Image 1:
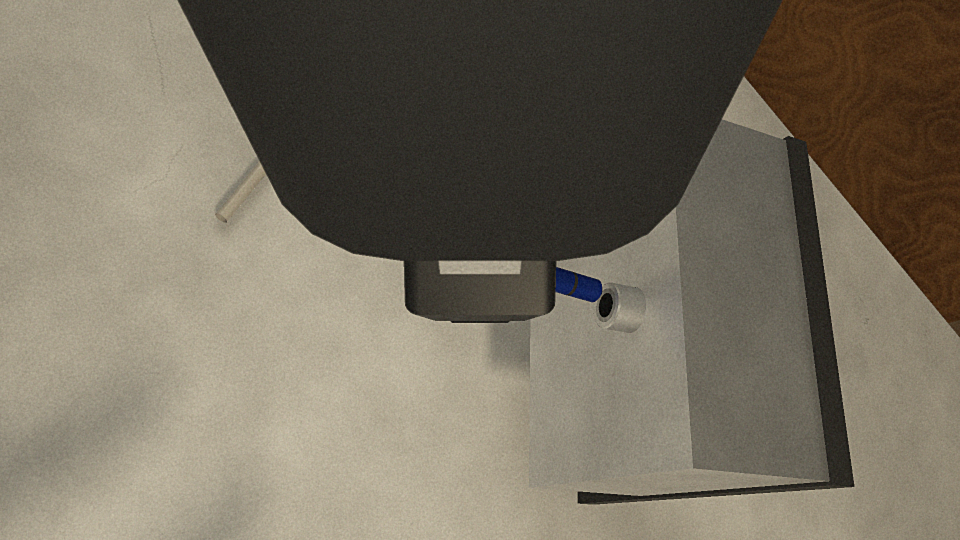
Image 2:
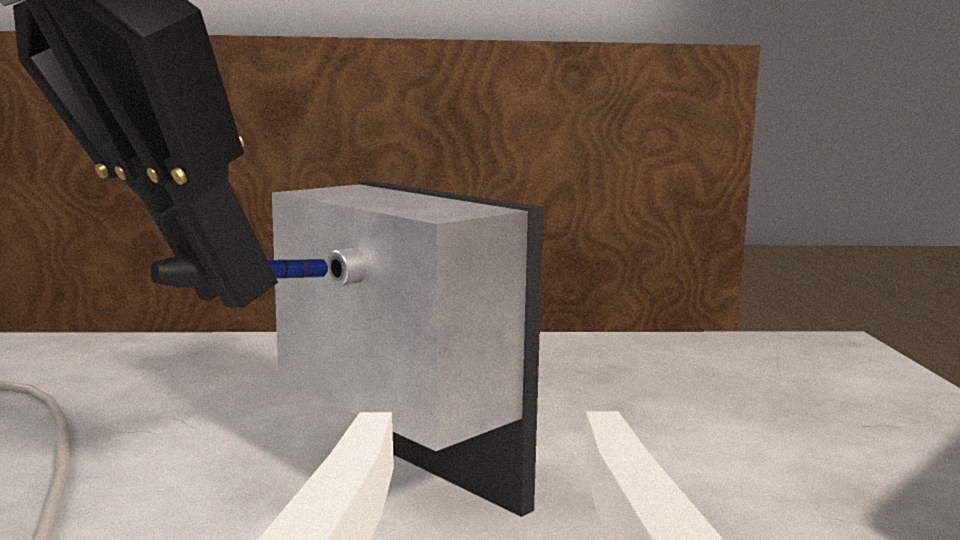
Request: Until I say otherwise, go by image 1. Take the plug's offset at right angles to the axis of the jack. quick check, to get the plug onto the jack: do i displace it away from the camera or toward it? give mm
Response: toward the camera, 1.3 mm

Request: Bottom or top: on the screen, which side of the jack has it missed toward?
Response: top

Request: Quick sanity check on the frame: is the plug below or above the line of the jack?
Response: Above

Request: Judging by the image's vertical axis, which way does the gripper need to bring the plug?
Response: Down

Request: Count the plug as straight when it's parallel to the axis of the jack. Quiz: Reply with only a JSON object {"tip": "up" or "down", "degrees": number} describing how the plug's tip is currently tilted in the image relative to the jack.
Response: {"tip": "down", "degrees": 4}

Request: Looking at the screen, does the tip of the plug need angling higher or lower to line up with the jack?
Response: Higher

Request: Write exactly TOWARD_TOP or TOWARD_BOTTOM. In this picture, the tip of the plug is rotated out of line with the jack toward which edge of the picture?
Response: TOWARD_BOTTOM

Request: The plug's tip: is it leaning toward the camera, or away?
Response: away

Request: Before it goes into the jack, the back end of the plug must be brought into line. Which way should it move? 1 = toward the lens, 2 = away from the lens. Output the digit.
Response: 2
